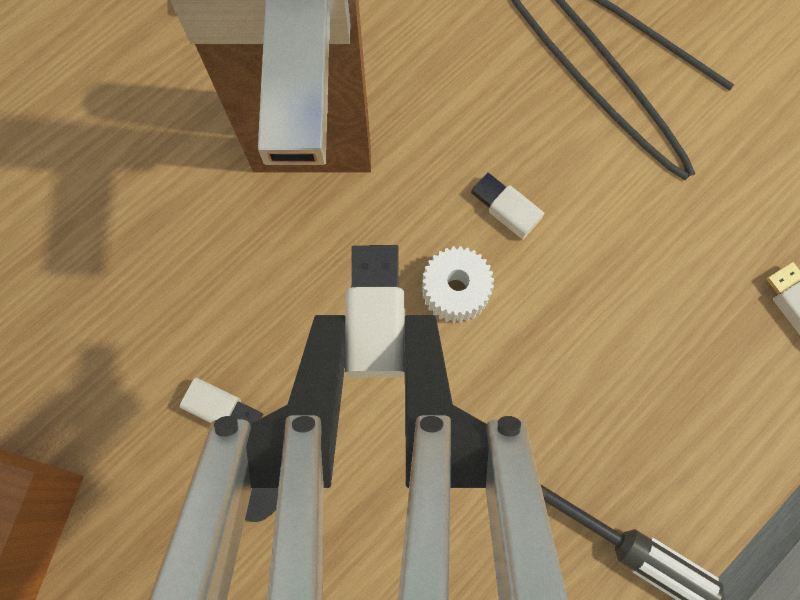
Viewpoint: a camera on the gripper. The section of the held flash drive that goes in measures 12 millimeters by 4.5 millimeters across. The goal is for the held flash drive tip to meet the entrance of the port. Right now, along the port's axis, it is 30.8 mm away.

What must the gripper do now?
Shift the held flash drive 22.9 mm left and 13.6 mm to the far side. Then guide it straight in.
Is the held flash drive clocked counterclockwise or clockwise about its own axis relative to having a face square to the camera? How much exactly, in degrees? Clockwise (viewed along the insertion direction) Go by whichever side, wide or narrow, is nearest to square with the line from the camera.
1.9 degrees counterclockwise
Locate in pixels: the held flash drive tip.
(375, 247)
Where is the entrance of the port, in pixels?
(292, 157)
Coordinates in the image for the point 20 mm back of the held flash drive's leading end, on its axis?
(375, 322)
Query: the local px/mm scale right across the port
3.5
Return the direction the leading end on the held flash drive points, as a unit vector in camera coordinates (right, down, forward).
[-0.01, -0.97, 0.26]
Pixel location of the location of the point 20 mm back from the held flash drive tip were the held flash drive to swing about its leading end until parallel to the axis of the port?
(374, 322)
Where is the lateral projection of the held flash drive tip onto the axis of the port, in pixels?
(288, 260)
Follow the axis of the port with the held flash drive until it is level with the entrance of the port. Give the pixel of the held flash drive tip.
(376, 139)
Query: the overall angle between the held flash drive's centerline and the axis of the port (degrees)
0.5
